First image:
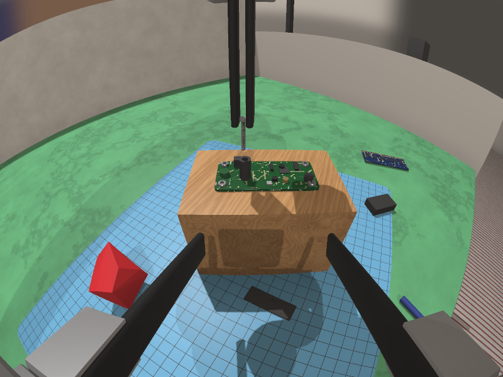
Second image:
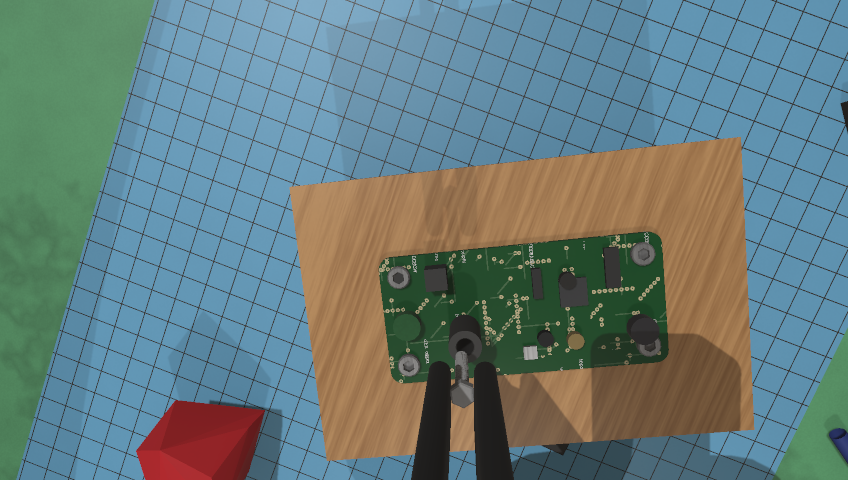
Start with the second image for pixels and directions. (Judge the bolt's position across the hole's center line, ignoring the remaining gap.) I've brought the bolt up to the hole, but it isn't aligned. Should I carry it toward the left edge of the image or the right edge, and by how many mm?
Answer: The right edge, 0.9 mm
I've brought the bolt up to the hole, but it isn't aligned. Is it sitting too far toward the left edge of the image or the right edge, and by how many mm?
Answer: The left edge, 0.9 mm
